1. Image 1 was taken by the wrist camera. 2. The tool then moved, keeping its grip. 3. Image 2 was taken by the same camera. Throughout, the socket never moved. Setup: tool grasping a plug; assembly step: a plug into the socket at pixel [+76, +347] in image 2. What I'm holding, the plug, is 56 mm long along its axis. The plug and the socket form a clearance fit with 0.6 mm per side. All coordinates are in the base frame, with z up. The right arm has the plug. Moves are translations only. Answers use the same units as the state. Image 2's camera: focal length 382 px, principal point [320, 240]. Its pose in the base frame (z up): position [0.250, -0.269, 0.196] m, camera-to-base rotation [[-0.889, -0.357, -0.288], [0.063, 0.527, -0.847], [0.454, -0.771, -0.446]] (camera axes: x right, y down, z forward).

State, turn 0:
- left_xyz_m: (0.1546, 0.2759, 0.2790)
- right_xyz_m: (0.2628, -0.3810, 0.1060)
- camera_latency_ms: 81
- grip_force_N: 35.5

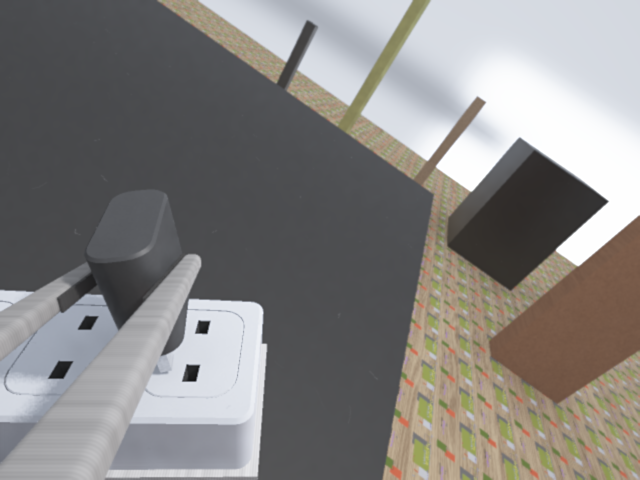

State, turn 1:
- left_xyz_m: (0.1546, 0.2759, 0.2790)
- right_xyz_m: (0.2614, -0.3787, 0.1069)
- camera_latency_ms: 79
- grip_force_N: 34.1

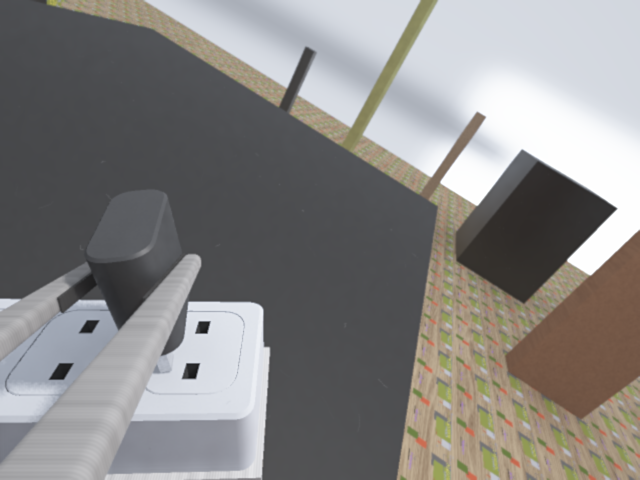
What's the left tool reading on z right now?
0.2790

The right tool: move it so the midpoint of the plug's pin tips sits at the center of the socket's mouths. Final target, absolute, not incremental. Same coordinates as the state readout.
(0.2927, -0.3767, 0.0924)

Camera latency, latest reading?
79 ms

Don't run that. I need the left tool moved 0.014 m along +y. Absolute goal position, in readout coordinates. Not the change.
(0.1546, 0.2899, 0.2790)

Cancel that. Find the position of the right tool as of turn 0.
(0.2628, -0.3810, 0.1060)
